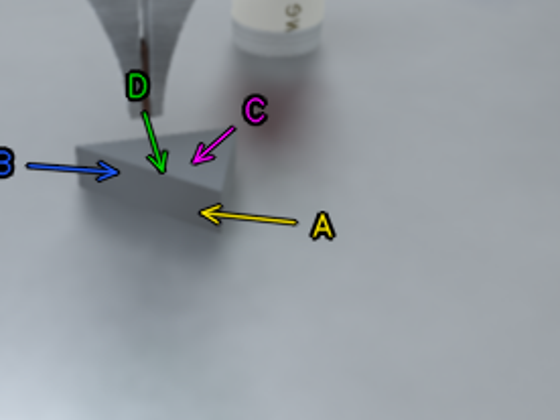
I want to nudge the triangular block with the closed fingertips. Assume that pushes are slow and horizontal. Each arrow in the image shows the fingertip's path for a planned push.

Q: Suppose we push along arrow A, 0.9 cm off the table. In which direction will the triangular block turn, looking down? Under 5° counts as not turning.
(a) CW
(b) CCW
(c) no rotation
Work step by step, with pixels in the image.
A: The push goes from [294, 222] to [202, 212].
In the image, it goes mostly left.
The center of mass is at [177, 174].
The push's line passes below the center of mass.
Pushing left, below the center of mass, turns it clockwise.
Answer: a
